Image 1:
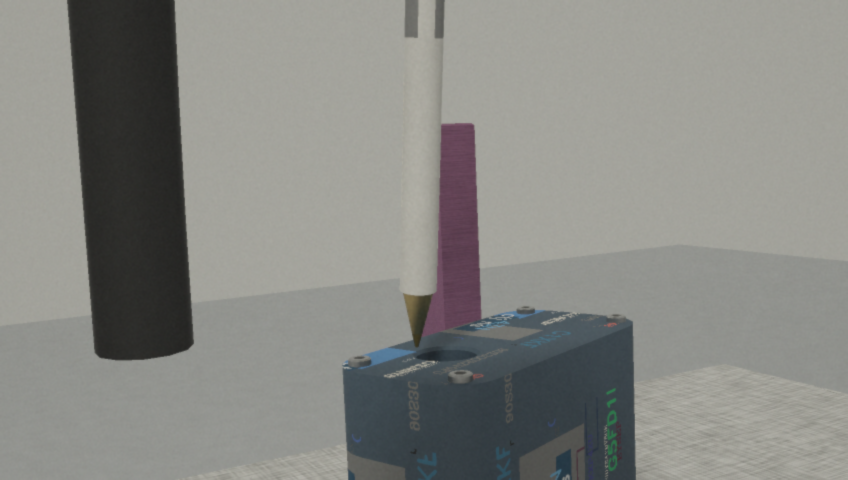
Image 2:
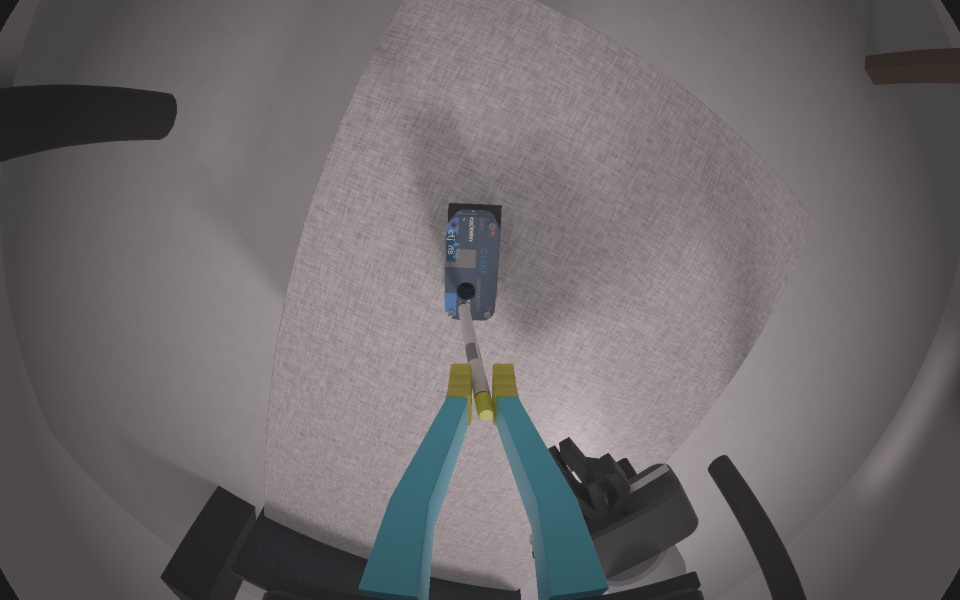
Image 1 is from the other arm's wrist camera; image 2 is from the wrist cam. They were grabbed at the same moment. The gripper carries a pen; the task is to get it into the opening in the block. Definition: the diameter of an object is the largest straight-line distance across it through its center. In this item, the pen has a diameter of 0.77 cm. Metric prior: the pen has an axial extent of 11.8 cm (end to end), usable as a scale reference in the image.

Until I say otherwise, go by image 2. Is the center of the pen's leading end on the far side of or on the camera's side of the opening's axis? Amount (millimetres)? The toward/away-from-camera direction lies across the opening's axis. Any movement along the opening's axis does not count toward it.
7.2 mm to the far side
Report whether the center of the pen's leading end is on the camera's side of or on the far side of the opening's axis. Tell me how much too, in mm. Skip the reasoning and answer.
7.2 mm to the far side
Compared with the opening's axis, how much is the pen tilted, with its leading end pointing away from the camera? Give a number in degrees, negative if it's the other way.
-2.9
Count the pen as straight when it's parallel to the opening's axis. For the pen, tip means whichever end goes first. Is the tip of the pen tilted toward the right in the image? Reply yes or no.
no
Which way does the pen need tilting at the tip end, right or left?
Right
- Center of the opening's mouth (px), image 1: (446, 353)
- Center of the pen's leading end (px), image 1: (416, 346)
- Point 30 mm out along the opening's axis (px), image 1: (440, 214)
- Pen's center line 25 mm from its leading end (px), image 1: (419, 231)
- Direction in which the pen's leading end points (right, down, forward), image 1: [-0.02, 0.97, 0.23]
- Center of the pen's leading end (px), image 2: (462, 301)
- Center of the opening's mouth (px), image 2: (466, 291)
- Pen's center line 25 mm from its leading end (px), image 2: (465, 317)
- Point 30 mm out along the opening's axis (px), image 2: (464, 306)
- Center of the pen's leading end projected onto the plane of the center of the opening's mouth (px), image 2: (462, 300)
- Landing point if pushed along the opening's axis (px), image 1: (417, 358)
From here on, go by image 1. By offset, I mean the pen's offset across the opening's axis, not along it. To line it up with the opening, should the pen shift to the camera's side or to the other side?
the other side
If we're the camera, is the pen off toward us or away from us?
toward us
